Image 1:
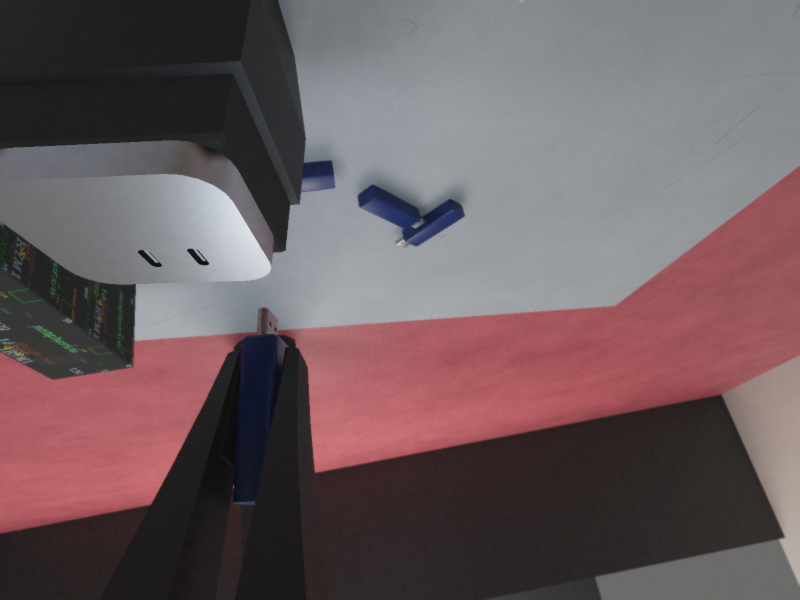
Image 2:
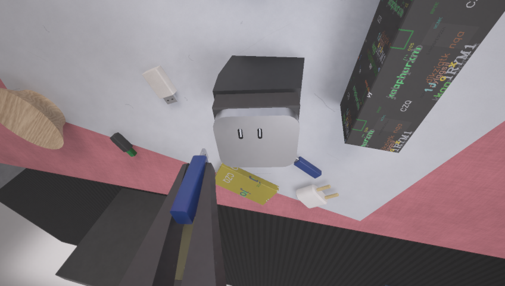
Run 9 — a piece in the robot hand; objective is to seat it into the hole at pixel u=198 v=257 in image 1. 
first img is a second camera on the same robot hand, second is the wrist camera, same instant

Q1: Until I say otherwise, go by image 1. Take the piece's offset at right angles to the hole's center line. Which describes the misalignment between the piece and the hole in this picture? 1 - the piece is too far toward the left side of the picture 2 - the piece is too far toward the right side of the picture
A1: 2
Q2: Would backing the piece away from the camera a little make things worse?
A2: No
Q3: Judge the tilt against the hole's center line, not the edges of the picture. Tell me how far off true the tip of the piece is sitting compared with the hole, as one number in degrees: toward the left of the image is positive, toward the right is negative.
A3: 4°
